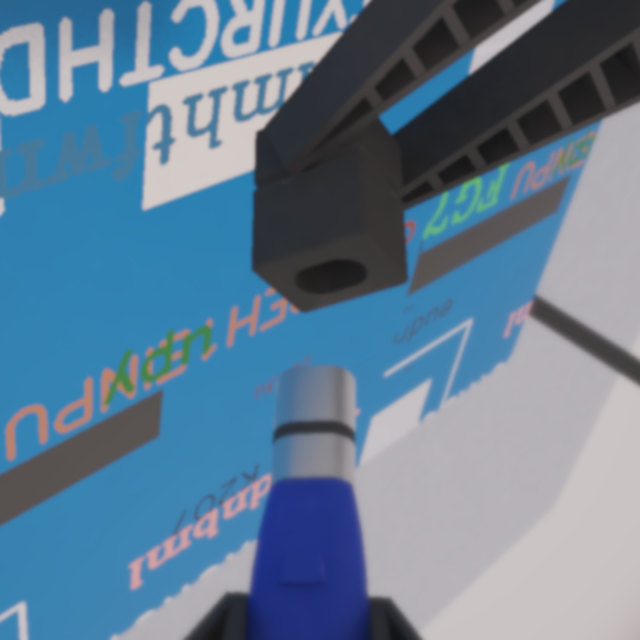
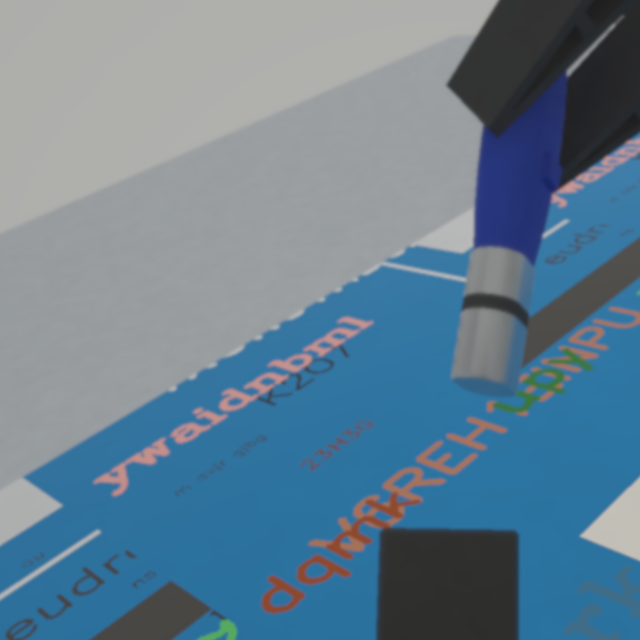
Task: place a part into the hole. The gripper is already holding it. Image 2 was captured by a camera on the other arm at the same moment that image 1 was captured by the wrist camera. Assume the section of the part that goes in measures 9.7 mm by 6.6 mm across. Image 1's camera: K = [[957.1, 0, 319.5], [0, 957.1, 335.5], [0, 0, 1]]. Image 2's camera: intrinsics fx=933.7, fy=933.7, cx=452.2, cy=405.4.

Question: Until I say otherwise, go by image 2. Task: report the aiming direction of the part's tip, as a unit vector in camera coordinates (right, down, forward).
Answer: [-0.15, 0.97, -0.18]
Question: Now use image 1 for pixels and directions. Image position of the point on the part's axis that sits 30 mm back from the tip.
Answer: (307, 622)
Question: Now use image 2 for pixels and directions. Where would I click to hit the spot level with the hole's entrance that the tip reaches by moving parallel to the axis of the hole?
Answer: (482, 536)
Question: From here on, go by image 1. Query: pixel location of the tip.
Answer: (315, 380)
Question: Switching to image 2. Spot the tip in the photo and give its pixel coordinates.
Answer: (484, 387)
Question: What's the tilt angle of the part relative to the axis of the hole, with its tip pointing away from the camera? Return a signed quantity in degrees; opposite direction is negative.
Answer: 2
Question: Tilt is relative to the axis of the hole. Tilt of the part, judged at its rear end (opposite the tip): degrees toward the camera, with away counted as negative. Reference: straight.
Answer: 2°
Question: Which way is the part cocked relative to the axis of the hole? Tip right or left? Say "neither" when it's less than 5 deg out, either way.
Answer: left
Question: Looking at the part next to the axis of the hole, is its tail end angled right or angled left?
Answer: right
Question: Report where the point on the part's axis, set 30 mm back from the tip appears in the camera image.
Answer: (521, 142)
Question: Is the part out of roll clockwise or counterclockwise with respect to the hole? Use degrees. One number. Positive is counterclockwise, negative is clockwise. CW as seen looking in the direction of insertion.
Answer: -22
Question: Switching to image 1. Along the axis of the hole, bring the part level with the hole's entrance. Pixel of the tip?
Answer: (314, 264)
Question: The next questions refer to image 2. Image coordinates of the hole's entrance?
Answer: (449, 535)
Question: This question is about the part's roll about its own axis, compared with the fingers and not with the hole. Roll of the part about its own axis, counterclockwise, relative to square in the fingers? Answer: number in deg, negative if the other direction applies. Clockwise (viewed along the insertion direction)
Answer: 9
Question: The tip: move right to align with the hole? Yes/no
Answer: no
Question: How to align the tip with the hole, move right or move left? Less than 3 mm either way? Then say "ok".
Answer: left
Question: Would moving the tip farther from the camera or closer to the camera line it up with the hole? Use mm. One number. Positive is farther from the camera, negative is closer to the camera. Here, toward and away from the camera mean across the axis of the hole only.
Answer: -0.4
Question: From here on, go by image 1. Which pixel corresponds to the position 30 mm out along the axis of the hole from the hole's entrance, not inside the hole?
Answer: (334, 492)
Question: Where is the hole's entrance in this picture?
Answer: (330, 277)
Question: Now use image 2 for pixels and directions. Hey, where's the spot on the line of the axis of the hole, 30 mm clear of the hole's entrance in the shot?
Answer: (454, 274)
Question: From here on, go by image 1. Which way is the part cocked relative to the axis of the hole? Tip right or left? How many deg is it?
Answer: right, 2 deg
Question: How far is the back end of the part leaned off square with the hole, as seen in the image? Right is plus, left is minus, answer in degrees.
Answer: -2°
